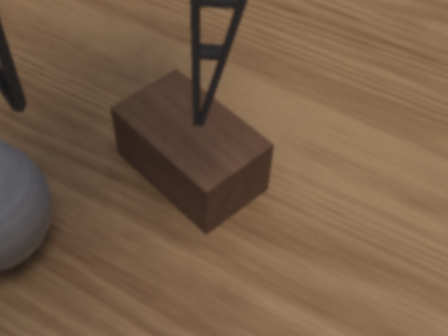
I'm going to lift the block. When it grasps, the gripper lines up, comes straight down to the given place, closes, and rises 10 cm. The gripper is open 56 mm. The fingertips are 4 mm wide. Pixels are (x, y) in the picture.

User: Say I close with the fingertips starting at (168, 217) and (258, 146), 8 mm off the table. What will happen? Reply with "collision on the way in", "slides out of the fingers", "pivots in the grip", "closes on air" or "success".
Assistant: success
